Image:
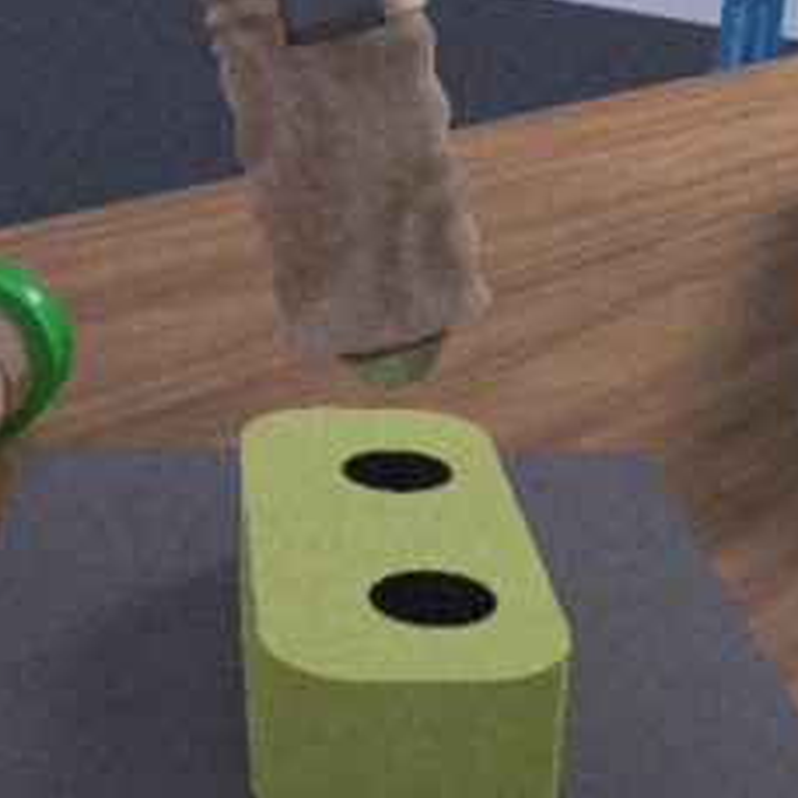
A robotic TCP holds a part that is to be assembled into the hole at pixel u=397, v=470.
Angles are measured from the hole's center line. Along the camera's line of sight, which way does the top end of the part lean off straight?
Away from the camera

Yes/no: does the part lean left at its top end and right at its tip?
yes

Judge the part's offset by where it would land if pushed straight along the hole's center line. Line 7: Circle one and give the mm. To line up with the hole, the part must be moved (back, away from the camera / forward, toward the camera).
Back, away from the camera, 29.8 mm
